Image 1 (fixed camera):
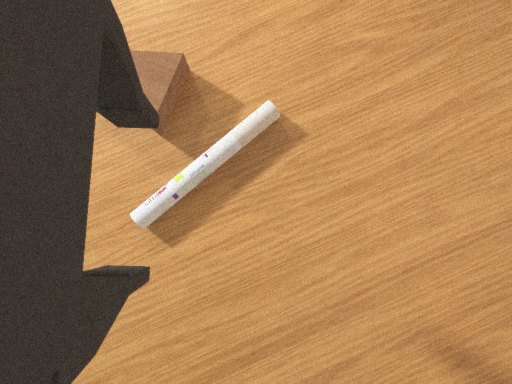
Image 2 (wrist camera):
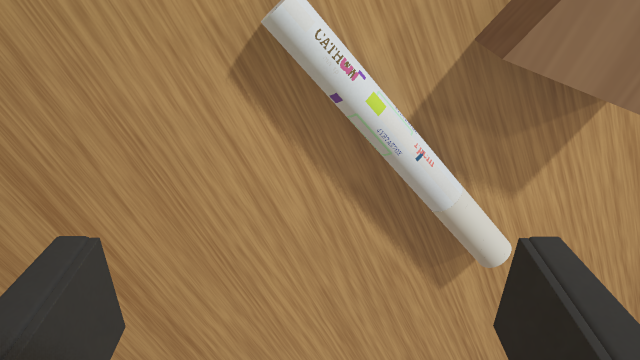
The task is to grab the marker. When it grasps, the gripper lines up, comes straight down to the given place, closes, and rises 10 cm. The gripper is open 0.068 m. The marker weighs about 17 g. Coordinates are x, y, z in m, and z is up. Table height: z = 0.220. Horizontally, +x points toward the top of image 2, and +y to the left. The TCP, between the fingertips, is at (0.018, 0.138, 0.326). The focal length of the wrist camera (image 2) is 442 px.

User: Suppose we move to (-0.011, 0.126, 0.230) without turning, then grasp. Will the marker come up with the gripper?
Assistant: No.
